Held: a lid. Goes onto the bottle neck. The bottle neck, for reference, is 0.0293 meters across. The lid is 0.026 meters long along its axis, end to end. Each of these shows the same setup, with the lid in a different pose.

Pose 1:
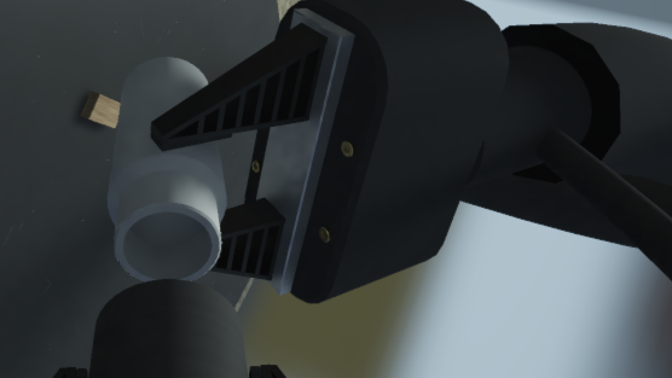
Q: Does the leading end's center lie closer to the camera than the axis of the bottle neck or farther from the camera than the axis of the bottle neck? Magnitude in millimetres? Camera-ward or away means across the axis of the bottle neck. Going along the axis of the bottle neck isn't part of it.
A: 0.0 mm

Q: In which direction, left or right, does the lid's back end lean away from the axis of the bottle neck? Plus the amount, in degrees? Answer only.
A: 0°

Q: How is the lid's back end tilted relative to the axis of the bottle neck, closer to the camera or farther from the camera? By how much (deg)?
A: 0°
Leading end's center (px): [168, 332]
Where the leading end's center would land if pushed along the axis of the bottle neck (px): [167, 247]

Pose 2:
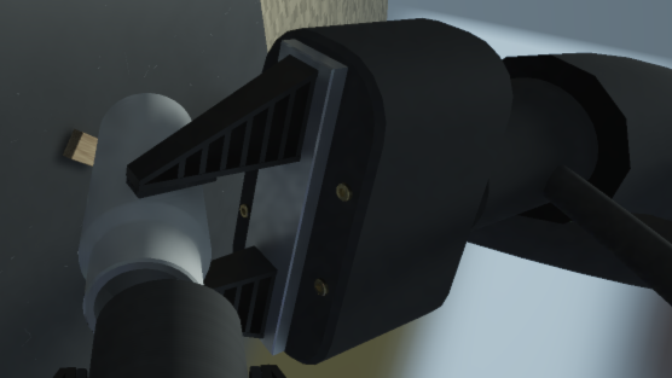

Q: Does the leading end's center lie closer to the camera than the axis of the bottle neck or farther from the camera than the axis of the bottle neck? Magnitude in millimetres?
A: 0.0 mm

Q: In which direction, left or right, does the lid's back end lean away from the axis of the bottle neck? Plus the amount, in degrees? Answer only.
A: 1° left

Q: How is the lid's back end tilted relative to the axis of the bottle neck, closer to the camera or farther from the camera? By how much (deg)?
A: 4° farther
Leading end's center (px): [168, 332]
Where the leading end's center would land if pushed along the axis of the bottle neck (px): [167, 308]

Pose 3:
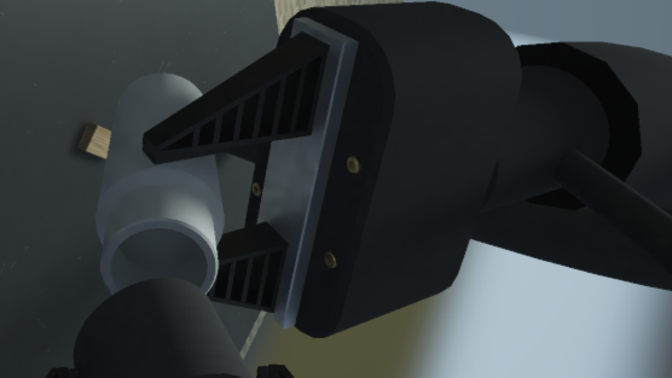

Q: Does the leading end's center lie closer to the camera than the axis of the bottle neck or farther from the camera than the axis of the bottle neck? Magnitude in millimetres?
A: 6.5 mm farther

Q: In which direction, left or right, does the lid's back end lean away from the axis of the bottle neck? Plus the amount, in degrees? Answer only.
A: 19° right

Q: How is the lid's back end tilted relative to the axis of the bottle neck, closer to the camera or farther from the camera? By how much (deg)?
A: 1° closer
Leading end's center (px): [146, 338]
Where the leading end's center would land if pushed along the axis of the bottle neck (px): [148, 289]
